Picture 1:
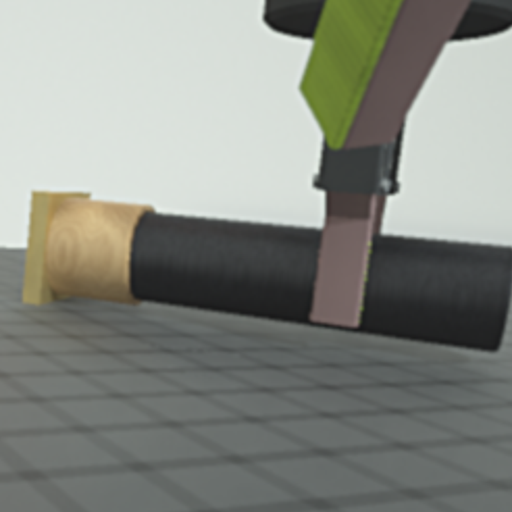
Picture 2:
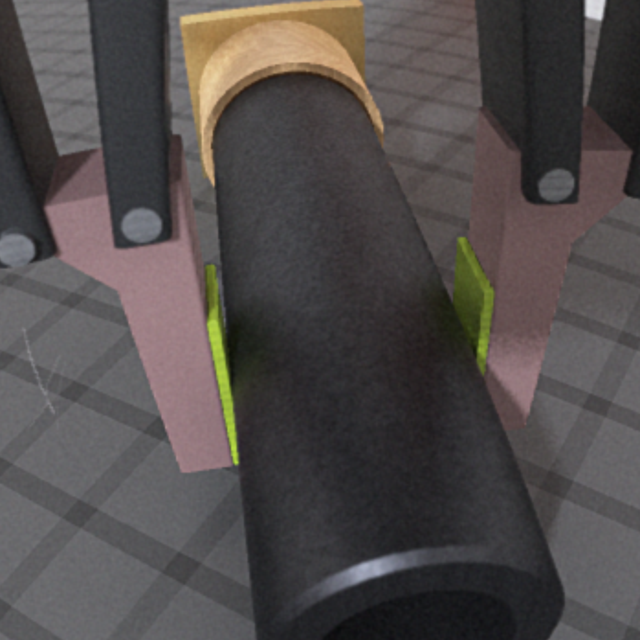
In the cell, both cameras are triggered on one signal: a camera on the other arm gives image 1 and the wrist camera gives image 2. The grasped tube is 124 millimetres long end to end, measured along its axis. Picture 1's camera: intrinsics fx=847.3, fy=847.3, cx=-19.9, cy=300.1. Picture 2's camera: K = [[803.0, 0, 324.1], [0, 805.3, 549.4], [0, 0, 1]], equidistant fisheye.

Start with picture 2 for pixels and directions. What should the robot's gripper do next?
It's lined up and straight, so slide it straight in.
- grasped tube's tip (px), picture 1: [143, 256]
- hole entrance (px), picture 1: [143, 255]
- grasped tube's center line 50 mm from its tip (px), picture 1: [273, 272]
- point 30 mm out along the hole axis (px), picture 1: [219, 264]
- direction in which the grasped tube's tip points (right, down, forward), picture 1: [-0.87, -0.14, 0.47]
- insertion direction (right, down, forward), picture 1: [-0.87, -0.14, 0.47]
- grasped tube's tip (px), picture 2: [293, 147]
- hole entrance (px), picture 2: [293, 145]
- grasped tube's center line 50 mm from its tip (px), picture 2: [324, 268]
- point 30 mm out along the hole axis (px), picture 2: [311, 210]
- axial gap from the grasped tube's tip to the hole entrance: 0.02 cm
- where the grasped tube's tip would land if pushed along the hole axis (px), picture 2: [293, 147]
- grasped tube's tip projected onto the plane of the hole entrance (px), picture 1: [143, 256]
